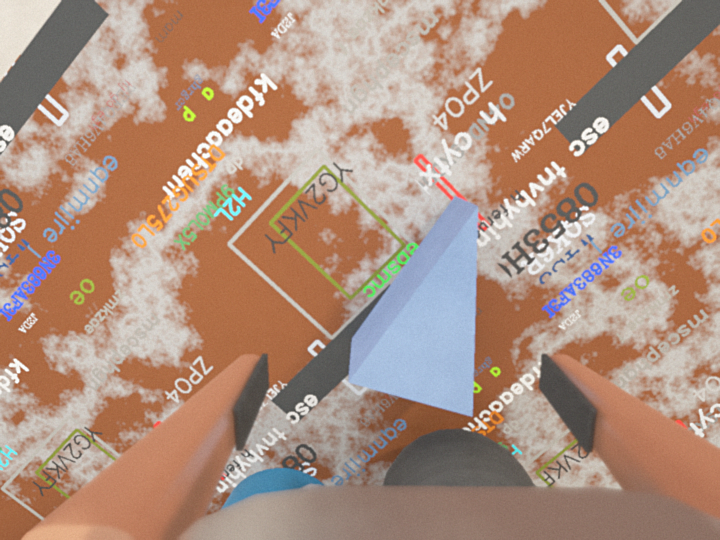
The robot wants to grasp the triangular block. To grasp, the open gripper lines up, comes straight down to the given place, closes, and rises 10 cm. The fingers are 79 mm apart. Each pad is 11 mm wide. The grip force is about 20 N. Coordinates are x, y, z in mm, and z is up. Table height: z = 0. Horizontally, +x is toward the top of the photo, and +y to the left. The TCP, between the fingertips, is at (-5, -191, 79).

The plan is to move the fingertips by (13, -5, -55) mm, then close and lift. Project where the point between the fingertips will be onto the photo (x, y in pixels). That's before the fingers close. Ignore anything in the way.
(408, 281)

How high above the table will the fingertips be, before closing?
24 mm

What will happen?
It's held firmly, and lifts cleanly.

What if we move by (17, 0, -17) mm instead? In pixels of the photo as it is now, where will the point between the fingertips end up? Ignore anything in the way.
(400, 297)

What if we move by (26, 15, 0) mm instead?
(351, 284)

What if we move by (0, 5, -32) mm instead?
(382, 330)
